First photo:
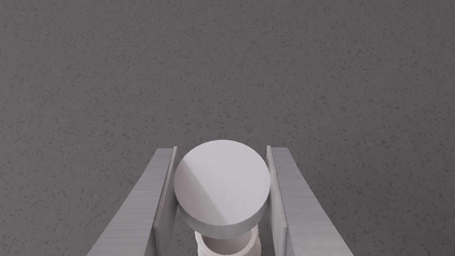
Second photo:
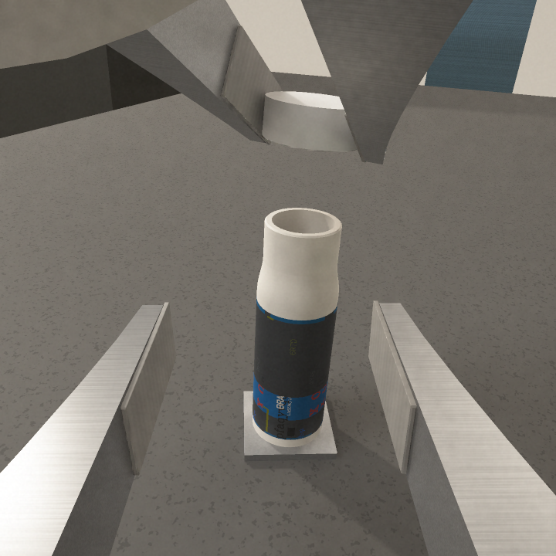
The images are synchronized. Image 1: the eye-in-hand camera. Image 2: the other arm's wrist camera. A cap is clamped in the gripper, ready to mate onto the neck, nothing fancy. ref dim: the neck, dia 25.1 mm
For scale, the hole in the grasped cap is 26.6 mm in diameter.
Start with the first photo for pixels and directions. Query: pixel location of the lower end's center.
(222, 195)
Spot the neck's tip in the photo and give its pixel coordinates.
(226, 228)
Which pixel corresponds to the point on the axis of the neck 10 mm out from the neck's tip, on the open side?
(225, 219)
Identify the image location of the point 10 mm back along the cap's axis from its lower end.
(222, 181)
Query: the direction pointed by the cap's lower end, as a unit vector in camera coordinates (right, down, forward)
[0.01, 0.60, 0.80]
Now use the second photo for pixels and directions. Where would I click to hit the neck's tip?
(303, 220)
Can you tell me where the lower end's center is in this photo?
(312, 139)
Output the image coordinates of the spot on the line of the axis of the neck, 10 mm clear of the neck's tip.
(305, 191)
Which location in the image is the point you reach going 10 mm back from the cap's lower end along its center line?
(316, 104)
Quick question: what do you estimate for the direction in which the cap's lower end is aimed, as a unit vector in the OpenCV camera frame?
[-0.10, 0.88, 0.46]
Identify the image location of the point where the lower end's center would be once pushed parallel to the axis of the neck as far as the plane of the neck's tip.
(305, 218)
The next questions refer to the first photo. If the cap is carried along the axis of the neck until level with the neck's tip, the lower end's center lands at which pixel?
(226, 222)
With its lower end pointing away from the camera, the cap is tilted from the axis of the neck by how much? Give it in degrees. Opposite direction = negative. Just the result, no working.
-1
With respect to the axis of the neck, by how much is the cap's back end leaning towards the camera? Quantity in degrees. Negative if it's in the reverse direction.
-1
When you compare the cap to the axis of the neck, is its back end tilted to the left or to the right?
Right
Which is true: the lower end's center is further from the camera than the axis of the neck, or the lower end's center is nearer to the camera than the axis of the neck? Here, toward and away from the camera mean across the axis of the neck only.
Further
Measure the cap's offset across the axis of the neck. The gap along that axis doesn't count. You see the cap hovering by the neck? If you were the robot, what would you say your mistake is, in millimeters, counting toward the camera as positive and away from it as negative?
-2.3 mm
